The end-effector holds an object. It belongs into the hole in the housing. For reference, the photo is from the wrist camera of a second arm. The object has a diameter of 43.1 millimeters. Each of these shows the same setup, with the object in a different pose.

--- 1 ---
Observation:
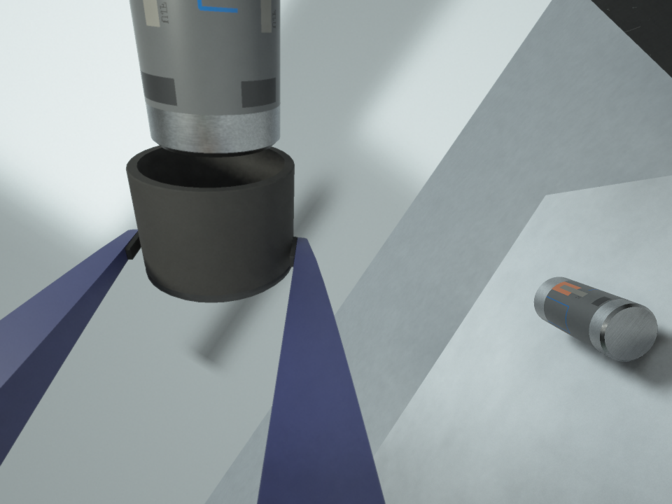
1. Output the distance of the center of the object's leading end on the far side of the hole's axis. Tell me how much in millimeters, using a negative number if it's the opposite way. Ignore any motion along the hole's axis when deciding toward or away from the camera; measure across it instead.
1.6
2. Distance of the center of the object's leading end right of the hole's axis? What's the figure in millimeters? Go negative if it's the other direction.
2.0
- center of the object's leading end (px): (218, 139)
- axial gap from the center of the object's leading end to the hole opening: 7.1 mm

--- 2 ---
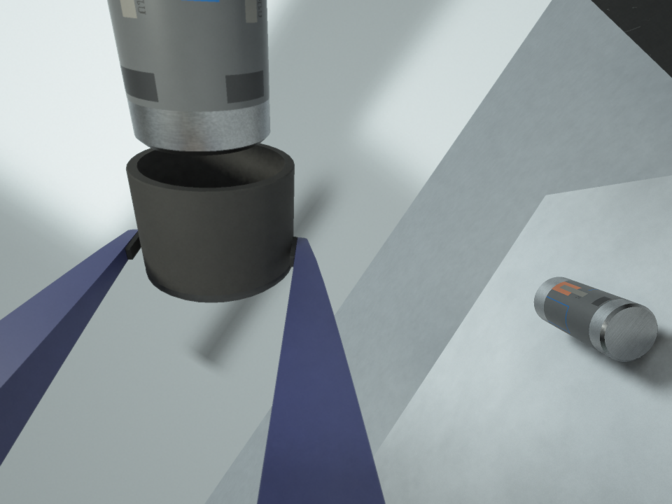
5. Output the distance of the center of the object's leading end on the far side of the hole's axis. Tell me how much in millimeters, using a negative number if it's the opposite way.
-3.0
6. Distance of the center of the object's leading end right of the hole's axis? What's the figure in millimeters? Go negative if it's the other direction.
-2.1
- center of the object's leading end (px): (205, 136)
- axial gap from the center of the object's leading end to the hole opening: 9.7 mm

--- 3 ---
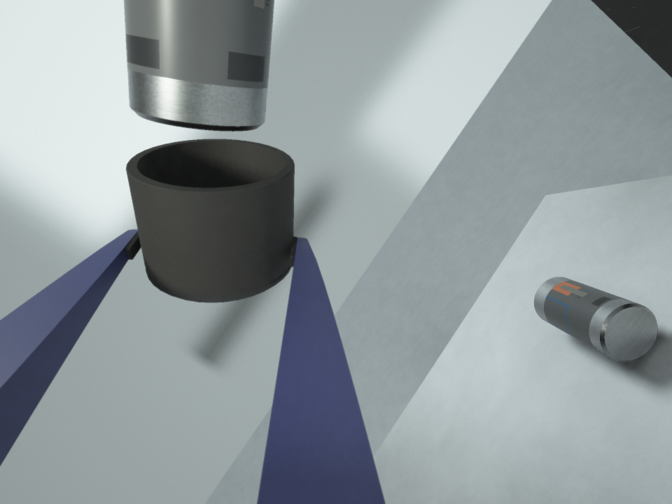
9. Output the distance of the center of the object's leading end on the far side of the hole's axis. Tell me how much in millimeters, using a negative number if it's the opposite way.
2.2
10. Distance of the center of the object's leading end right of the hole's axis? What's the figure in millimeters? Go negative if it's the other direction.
-3.3
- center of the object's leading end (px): (200, 119)
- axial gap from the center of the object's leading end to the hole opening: 14.0 mm
